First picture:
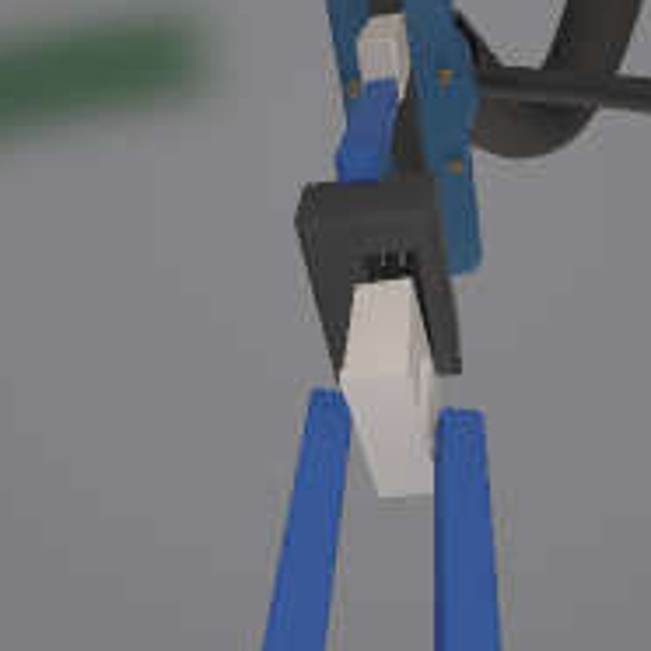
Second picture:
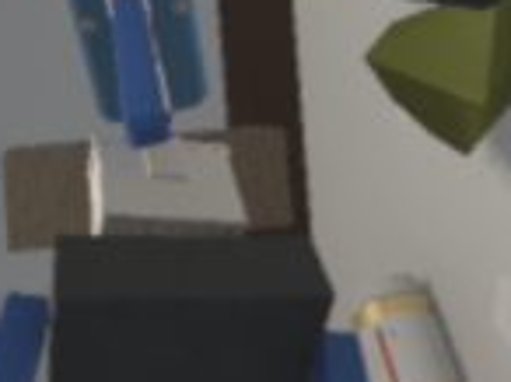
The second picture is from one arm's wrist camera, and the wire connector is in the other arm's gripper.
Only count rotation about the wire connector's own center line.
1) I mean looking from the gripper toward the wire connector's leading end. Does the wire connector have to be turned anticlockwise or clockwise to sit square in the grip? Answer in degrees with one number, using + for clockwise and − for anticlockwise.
+20

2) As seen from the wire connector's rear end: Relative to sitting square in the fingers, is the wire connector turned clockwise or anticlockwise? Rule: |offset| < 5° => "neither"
anticlockwise

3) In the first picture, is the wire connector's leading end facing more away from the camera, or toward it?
away

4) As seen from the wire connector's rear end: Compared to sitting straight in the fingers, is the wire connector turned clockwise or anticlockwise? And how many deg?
20° anticlockwise
